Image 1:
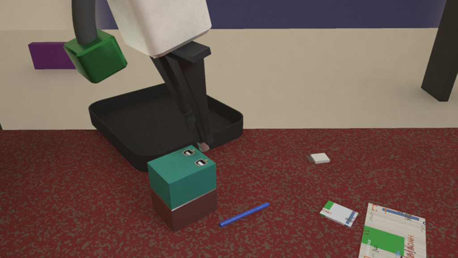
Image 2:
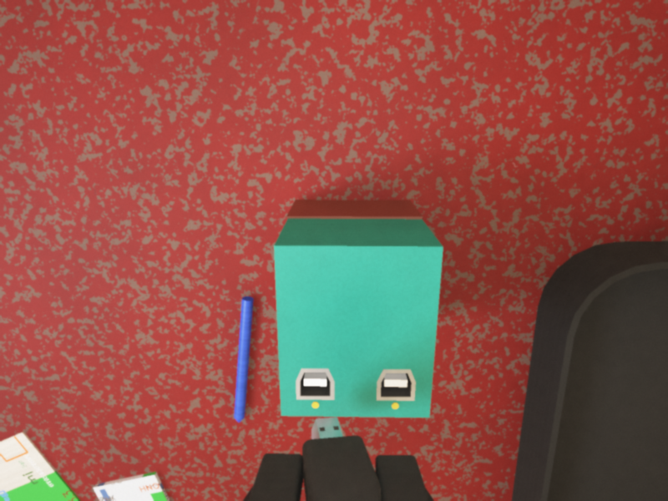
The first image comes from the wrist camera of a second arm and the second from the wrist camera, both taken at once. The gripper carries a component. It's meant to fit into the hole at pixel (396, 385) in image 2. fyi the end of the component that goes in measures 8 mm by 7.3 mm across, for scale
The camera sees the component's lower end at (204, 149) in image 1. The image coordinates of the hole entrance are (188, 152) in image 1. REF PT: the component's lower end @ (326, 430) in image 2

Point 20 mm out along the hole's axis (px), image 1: (186, 135)
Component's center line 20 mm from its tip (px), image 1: (198, 132)
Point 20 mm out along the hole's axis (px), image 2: (406, 435)
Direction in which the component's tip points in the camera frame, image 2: [-0.14, -0.12, 0.98]
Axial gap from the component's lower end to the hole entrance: 10.0 mm
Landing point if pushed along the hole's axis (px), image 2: (327, 406)
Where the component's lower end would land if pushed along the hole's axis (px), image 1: (204, 158)
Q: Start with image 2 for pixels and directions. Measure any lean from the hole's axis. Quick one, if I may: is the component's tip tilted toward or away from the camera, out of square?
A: Away
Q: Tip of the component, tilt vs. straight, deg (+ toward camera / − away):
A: -10°
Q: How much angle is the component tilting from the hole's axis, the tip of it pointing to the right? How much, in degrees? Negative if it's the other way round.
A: -10
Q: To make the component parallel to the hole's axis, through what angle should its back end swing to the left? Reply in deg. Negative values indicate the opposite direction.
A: 10
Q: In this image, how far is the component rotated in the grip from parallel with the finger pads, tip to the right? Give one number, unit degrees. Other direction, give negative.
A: -9
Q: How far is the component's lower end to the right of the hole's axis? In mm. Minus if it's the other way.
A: -19.7
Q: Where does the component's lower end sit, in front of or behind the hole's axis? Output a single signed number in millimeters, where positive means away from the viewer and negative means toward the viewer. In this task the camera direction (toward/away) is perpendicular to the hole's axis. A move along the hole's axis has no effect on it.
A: 5.7
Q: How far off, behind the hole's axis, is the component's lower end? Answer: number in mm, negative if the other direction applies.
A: 5.7
